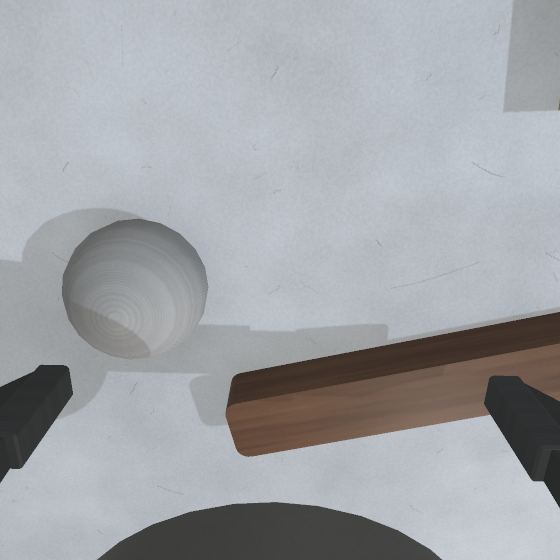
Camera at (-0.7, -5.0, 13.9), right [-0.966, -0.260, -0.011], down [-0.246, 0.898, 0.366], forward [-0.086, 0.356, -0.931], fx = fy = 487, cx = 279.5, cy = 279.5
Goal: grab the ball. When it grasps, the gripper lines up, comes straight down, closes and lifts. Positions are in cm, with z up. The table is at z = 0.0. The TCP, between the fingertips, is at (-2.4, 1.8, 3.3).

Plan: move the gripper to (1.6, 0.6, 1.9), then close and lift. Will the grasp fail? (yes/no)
no
